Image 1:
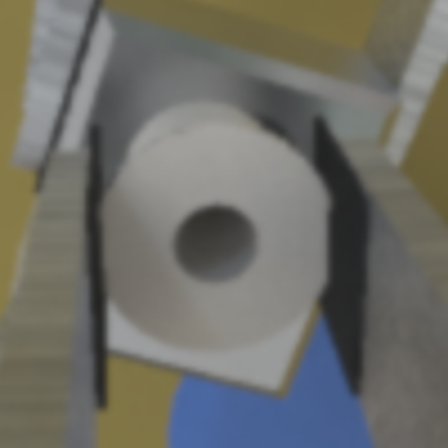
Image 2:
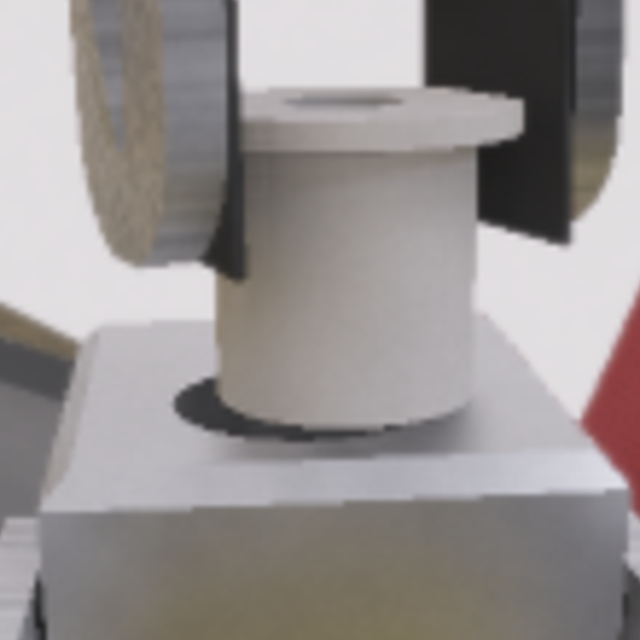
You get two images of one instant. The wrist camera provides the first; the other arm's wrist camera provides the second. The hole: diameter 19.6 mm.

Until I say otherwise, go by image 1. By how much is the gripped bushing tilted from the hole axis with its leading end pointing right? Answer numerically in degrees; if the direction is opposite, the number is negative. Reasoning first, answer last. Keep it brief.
Leading end at (201, 176)
20 mm back along its center line: (214, 238)
If it were straight, that would be at (214, 238)
The difference has a component of 0.0 px right
At about 9.33 px/mm, that's 0.0 / 9.33 = 0.0 mm
Its back end leans asin(0.0 / 20) = 0° that way
Final answer: 0
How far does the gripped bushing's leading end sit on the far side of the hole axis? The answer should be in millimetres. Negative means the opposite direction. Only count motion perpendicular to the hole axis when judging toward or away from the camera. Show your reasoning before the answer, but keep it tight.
Image 1: leading end at (201, 176), hole at (226, 182)
Image 2: leading end at (346, 388), hole at (301, 399)
Let g be the gap along the axis, d the offset away from image 1's camera, and s the offset to the right in image 1
s ≈ -2.8 mm
In image 1 it looks -1.5 mm out along the axis: 0.35 g + 0.94 d + 0.03 s = -1.5
In image 2 it looks 0.8 mm out along the axis: 0.96 g + 0.24 d - 0.17 s = 0.8
Solving: g = 0.8 mm, d = -1.8 mm
Final answer: -1.8
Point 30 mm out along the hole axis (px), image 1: (253, 283)
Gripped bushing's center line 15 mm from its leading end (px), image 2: (344, 191)
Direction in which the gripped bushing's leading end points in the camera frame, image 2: [0.03, 0.96, 0.29]
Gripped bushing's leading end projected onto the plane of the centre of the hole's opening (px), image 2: (346, 398)
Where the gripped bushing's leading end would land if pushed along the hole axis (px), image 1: (201, 174)
